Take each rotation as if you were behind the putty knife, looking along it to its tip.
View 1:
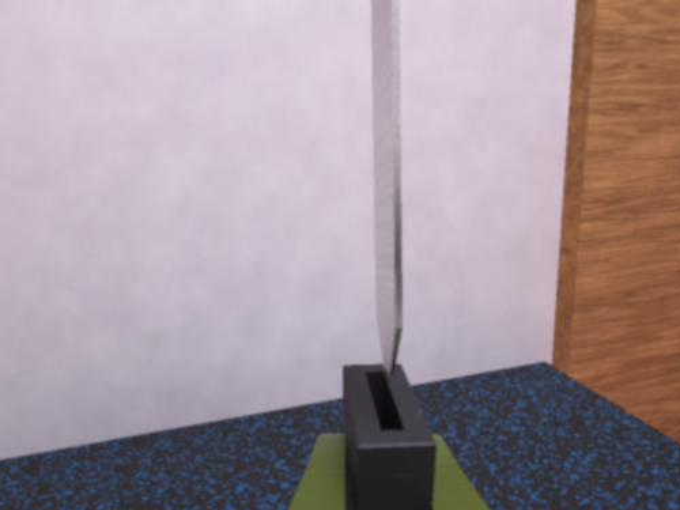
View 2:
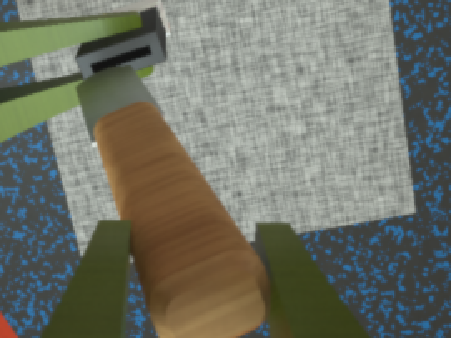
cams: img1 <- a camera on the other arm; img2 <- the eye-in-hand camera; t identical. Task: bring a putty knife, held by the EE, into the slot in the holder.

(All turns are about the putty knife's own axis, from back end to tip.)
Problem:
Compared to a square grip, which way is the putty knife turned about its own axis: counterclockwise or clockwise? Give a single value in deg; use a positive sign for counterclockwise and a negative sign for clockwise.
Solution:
20.9
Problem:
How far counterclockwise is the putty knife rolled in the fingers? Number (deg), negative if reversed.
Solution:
20.9
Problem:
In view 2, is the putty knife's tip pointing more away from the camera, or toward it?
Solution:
away
